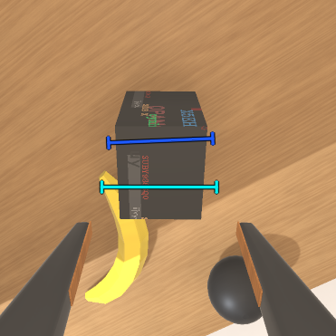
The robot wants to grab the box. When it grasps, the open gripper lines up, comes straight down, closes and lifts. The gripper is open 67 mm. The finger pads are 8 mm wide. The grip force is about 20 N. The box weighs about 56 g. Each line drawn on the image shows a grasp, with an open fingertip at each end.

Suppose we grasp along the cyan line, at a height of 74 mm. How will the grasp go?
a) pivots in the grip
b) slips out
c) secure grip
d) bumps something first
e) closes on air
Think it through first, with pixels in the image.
Open fingertips: (101, 187) and (216, 187)
Way in: clear.
Between the pads: nothing. They close 6 mm short of it.
Answer: e
